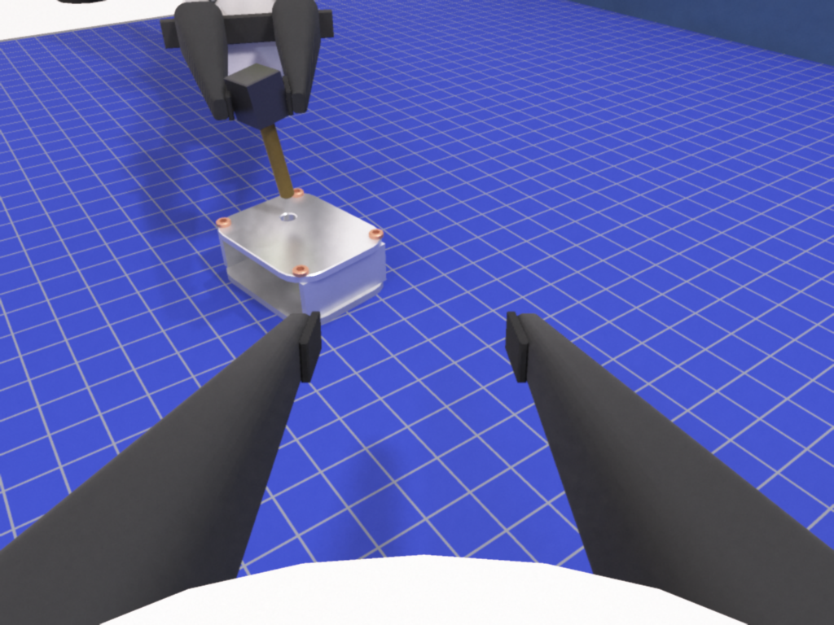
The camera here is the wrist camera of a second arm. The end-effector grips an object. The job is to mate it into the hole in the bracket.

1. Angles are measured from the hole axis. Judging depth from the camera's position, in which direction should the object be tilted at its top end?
Away from the camera's position
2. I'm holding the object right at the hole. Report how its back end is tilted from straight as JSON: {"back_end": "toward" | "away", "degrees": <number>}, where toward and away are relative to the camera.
{"back_end": "toward", "degrees": 3}
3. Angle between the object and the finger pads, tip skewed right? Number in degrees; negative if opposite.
8
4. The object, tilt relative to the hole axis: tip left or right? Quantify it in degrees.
Right, 8°
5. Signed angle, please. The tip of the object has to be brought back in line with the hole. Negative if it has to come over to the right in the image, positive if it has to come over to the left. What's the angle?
8°
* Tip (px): (287, 196)
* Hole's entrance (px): (288, 217)
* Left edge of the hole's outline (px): (280, 217)
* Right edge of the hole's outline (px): (295, 216)
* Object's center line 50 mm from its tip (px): (256, 91)
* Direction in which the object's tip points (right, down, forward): [0.13, 0.74, 0.66]
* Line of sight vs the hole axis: 62°
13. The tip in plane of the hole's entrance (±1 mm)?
No
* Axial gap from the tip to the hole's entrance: 10.7 mm
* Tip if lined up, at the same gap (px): (285, 196)
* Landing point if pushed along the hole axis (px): (290, 216)
